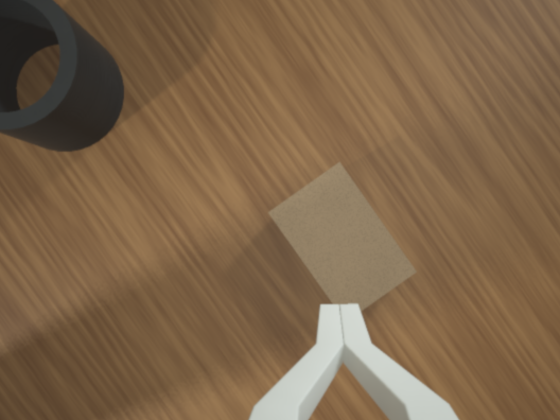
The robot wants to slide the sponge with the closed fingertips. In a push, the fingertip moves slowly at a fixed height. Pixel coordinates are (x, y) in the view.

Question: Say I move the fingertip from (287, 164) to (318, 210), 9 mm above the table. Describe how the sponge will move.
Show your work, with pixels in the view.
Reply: In the view, it goes mostly down.
The center of mass is at (341, 242).
The push's line passes through the center of mass.
Pushing down, through the center of mass, slides it with almost no turn.
Answer: It slides along with almost no turn.
